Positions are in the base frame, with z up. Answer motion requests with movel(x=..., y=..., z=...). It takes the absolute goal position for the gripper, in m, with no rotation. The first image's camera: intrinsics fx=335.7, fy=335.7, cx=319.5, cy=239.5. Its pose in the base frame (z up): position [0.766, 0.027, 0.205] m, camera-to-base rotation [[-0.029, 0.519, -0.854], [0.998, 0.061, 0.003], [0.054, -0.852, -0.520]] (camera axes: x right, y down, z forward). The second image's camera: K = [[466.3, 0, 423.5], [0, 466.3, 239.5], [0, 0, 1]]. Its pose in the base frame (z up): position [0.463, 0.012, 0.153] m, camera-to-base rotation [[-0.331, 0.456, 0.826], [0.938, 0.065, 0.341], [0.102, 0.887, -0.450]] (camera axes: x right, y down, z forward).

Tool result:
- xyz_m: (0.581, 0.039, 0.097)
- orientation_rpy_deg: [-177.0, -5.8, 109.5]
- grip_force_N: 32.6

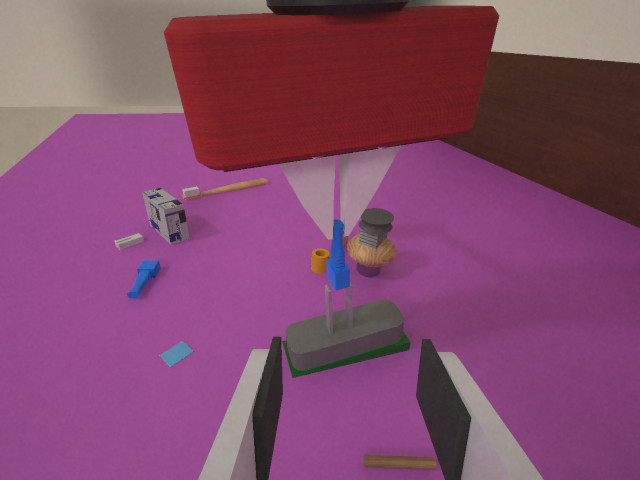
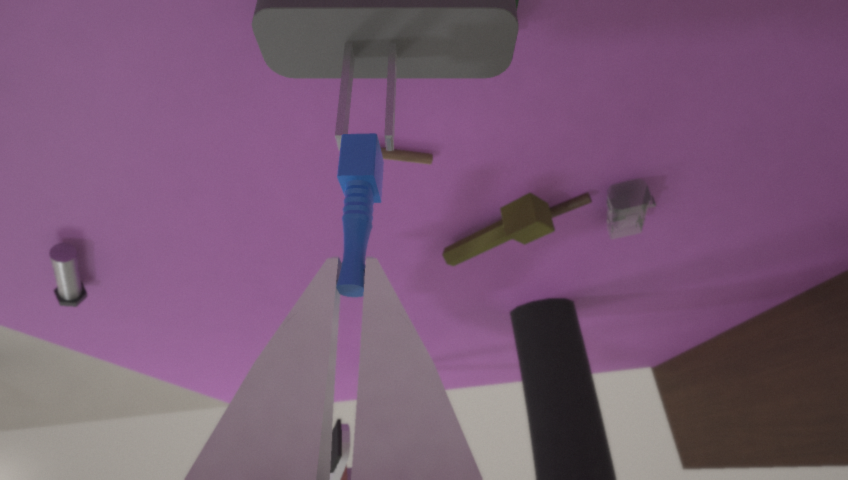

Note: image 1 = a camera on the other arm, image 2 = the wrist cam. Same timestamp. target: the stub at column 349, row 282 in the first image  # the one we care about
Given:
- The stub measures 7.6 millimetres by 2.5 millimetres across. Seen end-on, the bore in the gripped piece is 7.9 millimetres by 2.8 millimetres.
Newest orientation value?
[-177.0, -5.8, 109.5]
